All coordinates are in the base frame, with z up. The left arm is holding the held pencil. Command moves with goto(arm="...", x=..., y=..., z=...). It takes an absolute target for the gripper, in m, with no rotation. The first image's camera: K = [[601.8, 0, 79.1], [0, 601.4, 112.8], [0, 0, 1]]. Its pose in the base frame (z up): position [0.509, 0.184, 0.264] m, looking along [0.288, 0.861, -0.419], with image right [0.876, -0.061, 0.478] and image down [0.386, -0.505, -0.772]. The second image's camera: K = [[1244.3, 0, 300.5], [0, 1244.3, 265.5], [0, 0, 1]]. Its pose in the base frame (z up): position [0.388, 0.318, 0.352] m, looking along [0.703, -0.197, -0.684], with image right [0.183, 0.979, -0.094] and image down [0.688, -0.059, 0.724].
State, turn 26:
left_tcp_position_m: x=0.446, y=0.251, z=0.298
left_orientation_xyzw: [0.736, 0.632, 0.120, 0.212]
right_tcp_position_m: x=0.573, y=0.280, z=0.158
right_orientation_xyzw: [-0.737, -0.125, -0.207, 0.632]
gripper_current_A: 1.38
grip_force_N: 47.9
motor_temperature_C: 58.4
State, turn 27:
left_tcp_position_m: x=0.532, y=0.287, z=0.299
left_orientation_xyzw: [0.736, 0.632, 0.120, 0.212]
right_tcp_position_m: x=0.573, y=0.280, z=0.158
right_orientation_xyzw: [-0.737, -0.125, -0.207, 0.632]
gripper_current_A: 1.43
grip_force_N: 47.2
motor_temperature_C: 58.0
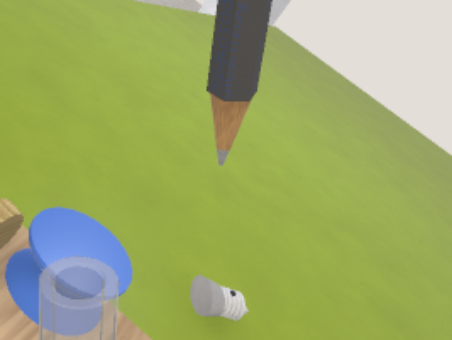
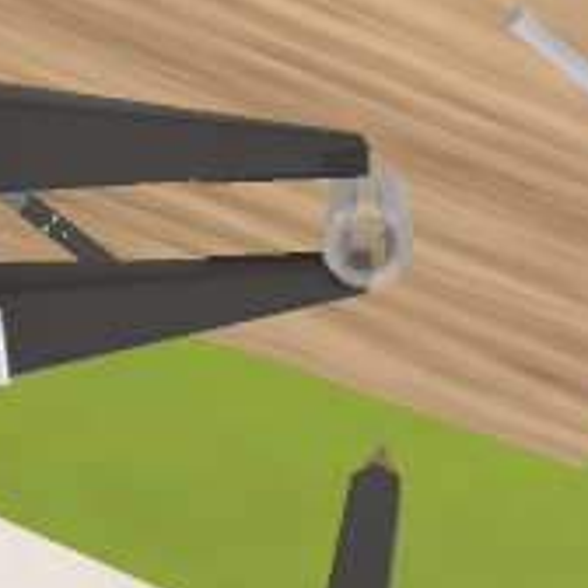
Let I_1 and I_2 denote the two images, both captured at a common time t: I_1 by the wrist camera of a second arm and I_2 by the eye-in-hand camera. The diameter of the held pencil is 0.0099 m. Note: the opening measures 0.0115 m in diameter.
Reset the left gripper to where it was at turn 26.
goto(arm="left", x=0.446, y=0.251, z=0.298)

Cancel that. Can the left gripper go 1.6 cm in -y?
goto(arm="left", x=0.532, y=0.271, z=0.299)

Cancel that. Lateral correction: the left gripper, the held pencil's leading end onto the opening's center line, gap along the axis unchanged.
goto(arm="left", x=0.506, y=0.287, z=0.286)
